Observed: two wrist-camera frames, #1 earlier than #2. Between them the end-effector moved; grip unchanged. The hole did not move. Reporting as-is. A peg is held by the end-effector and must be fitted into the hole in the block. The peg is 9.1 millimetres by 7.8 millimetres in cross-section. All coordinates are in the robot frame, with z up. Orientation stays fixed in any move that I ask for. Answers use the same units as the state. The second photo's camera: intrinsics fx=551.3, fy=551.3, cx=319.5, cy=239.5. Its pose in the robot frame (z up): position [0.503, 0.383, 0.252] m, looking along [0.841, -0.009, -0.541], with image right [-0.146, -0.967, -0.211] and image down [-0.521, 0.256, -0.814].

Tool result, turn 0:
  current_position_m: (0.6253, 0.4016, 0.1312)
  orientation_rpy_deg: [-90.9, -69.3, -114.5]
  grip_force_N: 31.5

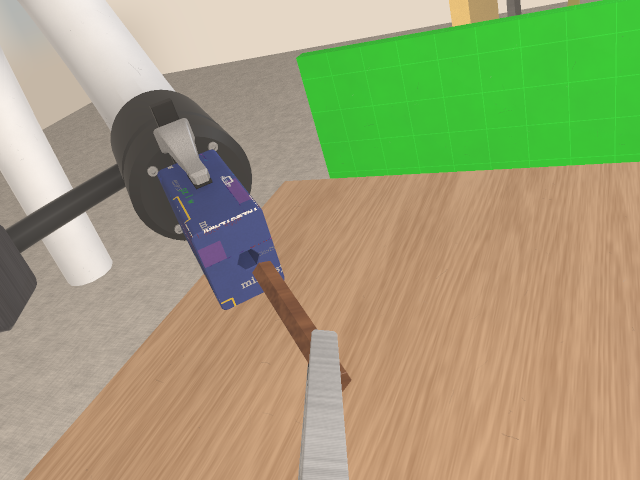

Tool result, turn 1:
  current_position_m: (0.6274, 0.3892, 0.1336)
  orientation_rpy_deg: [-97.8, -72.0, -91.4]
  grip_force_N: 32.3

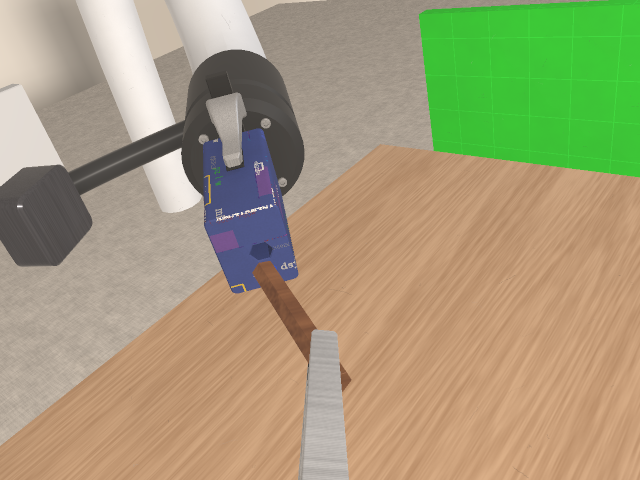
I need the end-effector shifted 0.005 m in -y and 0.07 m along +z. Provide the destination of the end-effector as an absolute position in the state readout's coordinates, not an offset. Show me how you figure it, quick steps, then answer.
Now at (0.6274, 0.3892, 0.1336)
Move by (0.0000, -0.0050, 0.0700)
x: 0.6274 + 0.0000 = 0.6274
y: 0.3892 - 0.0050 = 0.3842
z: 0.1336 + 0.0700 = 0.2036
=> (0.6274, 0.3842, 0.2036)
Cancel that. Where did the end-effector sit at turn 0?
(0.6253, 0.4016, 0.1312)
